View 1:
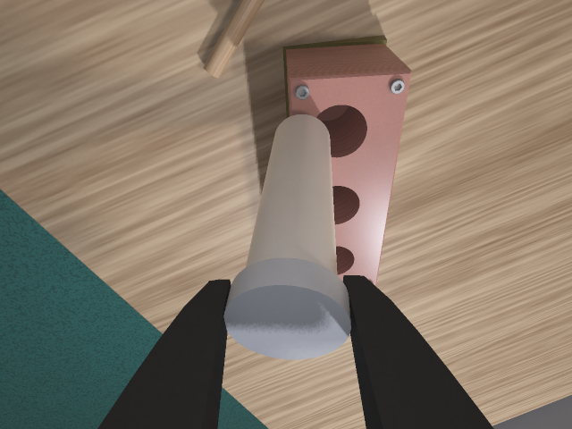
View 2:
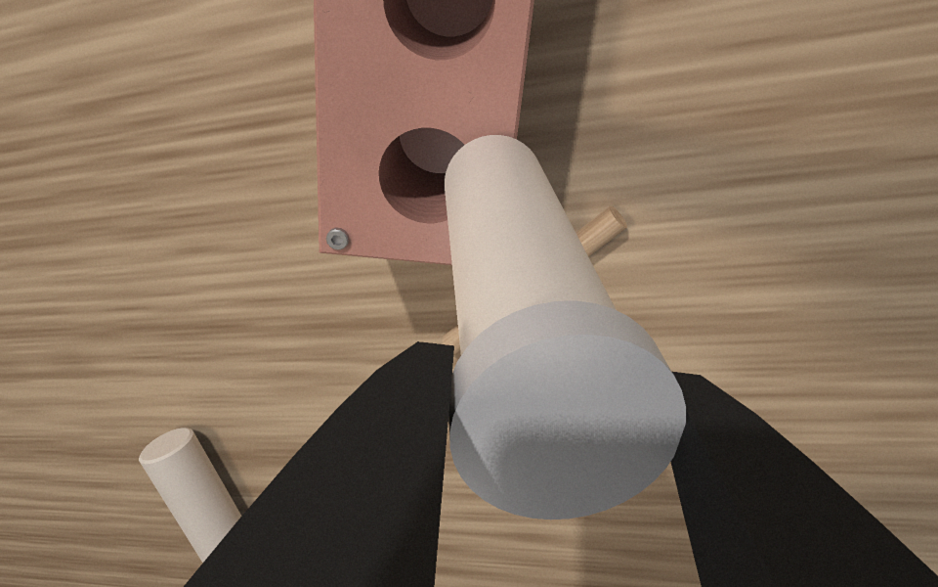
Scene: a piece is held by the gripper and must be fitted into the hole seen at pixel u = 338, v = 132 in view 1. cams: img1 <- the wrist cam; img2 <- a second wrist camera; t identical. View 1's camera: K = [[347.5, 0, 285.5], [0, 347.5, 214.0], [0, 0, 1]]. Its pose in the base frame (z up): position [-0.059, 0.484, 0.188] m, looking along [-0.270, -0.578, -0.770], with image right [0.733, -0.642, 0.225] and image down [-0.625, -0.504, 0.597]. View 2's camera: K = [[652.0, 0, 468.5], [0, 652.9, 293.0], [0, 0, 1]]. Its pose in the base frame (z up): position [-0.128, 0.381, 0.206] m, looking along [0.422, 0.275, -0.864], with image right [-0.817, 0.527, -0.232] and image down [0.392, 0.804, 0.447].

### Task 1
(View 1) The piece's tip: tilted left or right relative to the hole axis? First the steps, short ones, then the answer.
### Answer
Tip at [302, 139]
50 mm back along its center line: [296, 208]
If it were straight, that would be at [310, 208]
The difference has a component of 14.2 px left
At about 3.0 px/mm, that's 14.2 / 3.0 = 4.7 mm
Its rear end leans asin(4.7 / 50) = 5° that way, so its tip points right
Final answer: right
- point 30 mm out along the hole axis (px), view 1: [349, 166]
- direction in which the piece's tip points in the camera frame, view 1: [0.07, -0.63, 0.78]
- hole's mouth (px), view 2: [428, 177]
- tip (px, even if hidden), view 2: [493, 182]
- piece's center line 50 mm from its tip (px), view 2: [520, 272]
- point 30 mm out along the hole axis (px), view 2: [416, 221]
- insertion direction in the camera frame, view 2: [0.03, -0.48, 0.88]
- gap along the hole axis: 2.7 mm
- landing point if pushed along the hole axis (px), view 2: [493, 179]
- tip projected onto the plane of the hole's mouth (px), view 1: [301, 137]
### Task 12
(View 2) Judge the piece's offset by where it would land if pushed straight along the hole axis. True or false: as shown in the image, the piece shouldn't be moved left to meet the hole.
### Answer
False
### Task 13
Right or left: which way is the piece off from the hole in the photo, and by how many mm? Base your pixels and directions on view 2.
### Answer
Right, 16.5 mm
